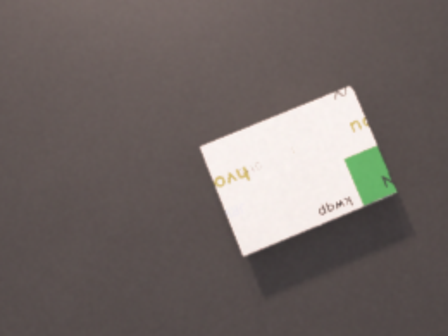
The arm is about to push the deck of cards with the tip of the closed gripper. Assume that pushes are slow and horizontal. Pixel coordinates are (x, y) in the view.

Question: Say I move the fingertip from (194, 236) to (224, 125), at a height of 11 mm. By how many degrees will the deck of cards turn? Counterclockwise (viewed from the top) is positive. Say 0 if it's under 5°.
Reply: -27
